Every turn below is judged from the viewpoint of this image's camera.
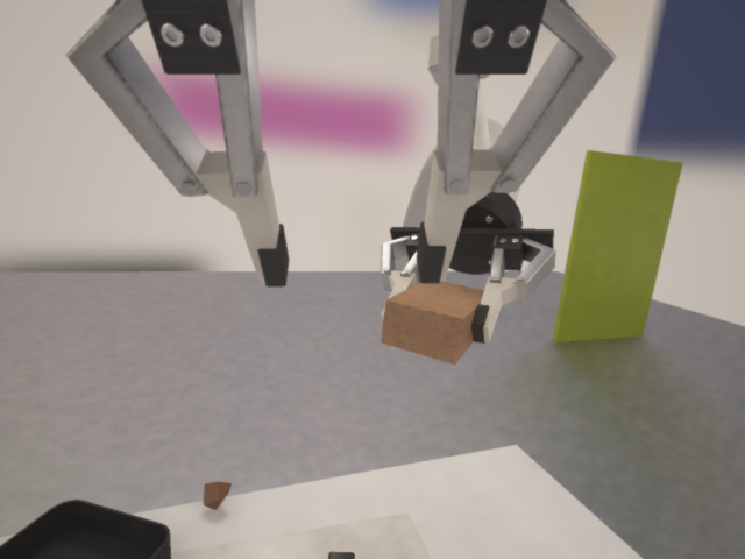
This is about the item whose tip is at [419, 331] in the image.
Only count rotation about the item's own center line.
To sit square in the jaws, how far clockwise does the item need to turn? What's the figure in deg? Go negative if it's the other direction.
-8
